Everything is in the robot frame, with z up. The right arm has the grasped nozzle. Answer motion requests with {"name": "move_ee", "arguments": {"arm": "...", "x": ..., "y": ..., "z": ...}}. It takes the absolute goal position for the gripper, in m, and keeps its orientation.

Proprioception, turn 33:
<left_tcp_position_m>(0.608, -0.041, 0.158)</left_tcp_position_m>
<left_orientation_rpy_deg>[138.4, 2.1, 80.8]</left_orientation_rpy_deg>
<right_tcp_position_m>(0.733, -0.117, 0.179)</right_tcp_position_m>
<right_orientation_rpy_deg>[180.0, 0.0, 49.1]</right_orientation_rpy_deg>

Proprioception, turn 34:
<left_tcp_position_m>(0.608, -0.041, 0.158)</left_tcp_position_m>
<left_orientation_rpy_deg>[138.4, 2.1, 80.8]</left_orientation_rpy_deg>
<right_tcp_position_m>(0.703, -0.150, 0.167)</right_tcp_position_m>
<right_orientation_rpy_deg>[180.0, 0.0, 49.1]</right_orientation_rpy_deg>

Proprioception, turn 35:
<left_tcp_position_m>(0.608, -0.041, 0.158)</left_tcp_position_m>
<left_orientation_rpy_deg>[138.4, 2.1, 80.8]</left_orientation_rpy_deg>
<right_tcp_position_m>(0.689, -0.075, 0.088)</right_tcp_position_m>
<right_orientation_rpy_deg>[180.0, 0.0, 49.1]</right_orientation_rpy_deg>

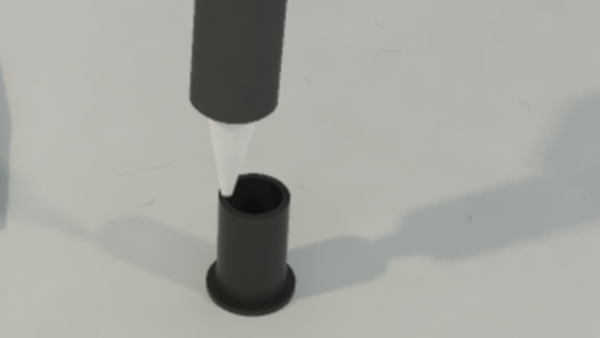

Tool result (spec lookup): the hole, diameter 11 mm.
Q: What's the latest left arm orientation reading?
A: [138.4, 2.1, 80.8]
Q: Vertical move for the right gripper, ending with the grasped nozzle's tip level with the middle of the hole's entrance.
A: {"name": "move_ee", "arguments": {"arm": "right", "x": 0.689, "y": -0.075, "z": 0.086}}
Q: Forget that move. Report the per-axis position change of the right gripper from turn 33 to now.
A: (-0.044, 0.042, -0.091)
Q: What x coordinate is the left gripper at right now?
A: 0.608
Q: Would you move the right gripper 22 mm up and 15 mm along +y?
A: {"name": "move_ee", "arguments": {"arm": "right", "x": 0.689, "y": -0.060, "z": 0.110}}
